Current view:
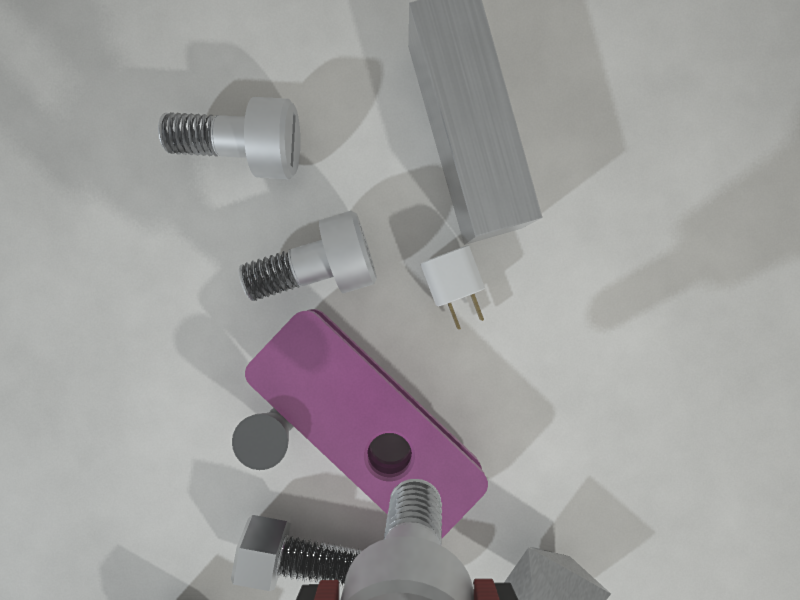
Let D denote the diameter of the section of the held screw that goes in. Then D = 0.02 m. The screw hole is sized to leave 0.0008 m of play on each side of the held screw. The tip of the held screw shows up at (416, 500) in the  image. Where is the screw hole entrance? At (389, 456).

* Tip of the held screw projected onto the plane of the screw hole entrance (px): (413, 459)

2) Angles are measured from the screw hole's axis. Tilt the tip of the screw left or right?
Left

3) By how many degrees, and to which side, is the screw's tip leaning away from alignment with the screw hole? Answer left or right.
4 degrees, right

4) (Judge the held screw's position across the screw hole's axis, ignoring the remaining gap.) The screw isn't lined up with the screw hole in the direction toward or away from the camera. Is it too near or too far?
Too far

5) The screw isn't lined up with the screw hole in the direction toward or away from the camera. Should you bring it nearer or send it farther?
Nearer
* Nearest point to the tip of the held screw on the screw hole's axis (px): (386, 496)

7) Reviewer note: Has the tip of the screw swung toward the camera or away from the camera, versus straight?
The tip has swung 11° toward the camera.
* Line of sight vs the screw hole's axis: 19°
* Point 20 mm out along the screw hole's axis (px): (388, 471)
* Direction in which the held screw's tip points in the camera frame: [0.08, -0.21, 0.97]
